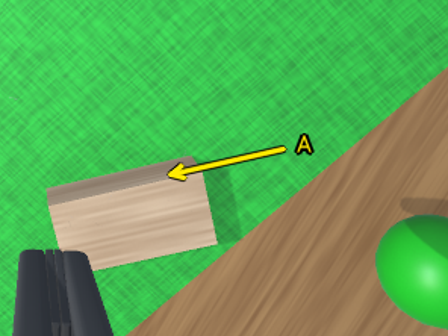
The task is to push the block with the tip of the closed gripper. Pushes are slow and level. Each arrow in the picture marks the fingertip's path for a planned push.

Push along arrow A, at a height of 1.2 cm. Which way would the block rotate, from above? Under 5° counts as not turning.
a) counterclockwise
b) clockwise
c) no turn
a

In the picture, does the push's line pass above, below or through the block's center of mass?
Above it

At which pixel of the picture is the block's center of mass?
[129, 215]

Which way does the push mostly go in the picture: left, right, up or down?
left
